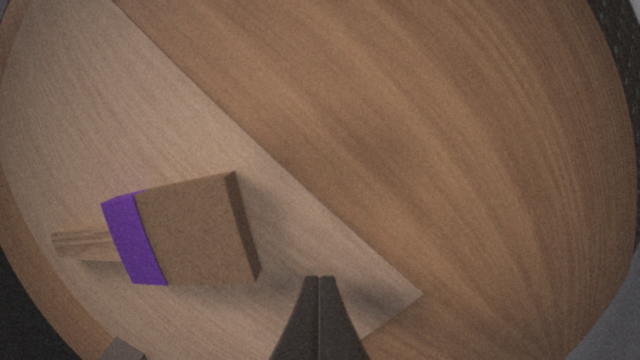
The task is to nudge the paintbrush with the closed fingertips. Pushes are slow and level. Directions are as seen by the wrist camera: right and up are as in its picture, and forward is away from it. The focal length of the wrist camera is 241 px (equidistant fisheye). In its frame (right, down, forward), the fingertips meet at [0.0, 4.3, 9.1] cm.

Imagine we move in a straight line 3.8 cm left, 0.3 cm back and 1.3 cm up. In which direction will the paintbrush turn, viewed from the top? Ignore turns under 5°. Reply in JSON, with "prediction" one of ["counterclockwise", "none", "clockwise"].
{"prediction": "none"}

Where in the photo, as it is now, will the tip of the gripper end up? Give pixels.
[225, 253]

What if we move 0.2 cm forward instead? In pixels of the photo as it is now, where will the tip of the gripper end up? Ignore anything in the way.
[319, 283]
